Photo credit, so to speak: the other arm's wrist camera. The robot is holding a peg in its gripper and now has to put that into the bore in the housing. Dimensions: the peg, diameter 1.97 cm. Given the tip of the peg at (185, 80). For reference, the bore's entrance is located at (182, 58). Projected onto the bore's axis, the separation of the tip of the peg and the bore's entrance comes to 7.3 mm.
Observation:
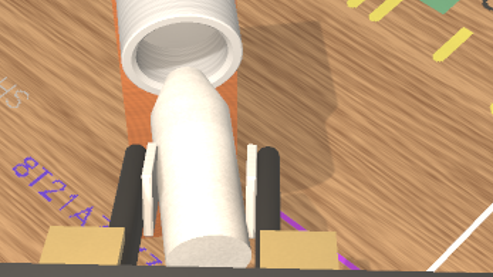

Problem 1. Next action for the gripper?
It's lined up and straight, so push it straight in.
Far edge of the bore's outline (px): (186, 88)
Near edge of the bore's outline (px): (178, 26)
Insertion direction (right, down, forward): [-0.11, -0.81, 0.58]
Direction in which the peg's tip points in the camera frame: [-0.11, -0.81, 0.58]
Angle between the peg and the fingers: 26°
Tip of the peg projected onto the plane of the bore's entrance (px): (182, 59)
